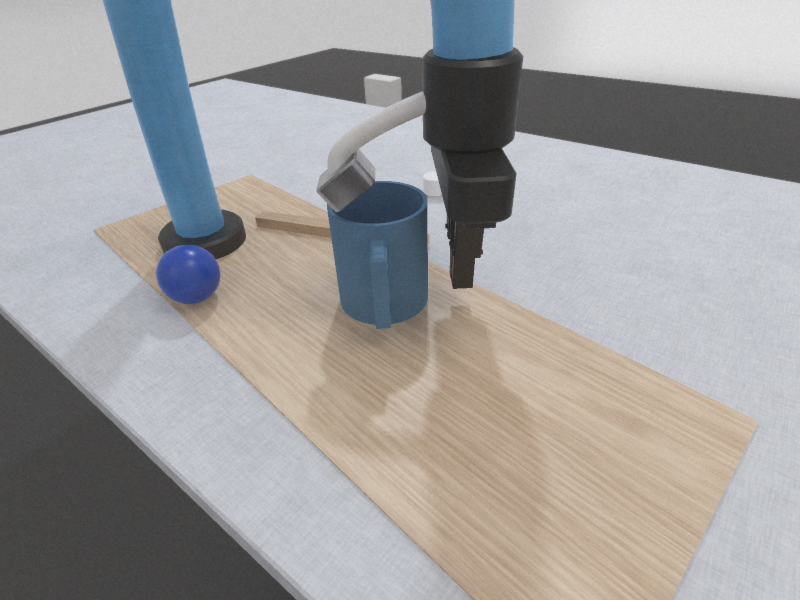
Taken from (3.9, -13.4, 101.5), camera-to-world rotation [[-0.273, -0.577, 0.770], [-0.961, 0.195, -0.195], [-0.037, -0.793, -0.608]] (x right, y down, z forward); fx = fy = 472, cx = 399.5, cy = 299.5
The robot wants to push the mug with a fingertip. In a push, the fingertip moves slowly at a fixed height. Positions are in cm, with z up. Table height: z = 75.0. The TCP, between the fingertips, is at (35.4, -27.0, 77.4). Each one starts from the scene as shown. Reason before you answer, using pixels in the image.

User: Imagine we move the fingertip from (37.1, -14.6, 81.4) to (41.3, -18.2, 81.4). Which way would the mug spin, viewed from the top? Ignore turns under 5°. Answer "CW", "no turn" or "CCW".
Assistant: Center of mass: (381, 262)
Path: (311, 256) to (346, 225)
Looking along the push, its line passes 4.0 cm left of the center of mass.
Pushing on the left turns it clockwise.
Answer: CW

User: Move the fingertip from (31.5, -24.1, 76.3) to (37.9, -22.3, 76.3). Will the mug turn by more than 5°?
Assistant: Center of mass: (381, 262)
Path: (445, 323) to (402, 284)
Looking along the push, its line passes 1.8 cm right of the center of mass.
Pushing on the right turns it counterclockwise.
Answer: Yes.

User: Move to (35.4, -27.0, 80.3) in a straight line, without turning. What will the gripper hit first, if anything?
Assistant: Path of the gripper's tip: (460, 280) to (462, 252)
Height above the table: 2.4 cm to 5.3 cm
Nothing is in the way.
Answer: Nothing

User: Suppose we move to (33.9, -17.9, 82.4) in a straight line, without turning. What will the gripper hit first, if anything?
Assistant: Path of the gripper's tip: (460, 280) to (359, 259)
Height above the table: 2.4 cm to 7.4 cm
After 2.1 cm, a finger hits the mug at (426, 222).
Answer: The mug
